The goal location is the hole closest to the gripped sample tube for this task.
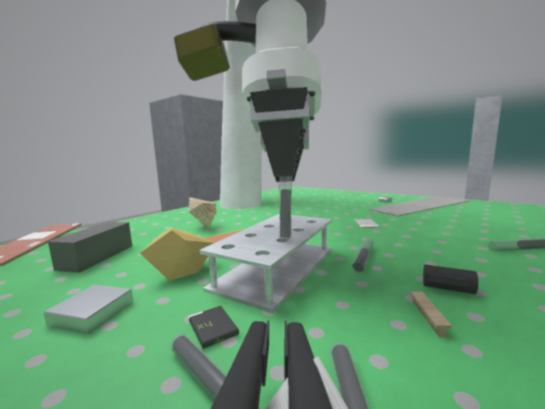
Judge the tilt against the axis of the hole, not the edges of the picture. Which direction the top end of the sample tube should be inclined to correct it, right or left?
It should be inclined to the left.

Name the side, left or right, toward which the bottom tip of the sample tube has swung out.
left

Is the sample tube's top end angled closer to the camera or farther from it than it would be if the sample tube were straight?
It's angled farther from the camera.

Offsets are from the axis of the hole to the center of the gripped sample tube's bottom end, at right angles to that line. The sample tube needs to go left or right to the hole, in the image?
Left
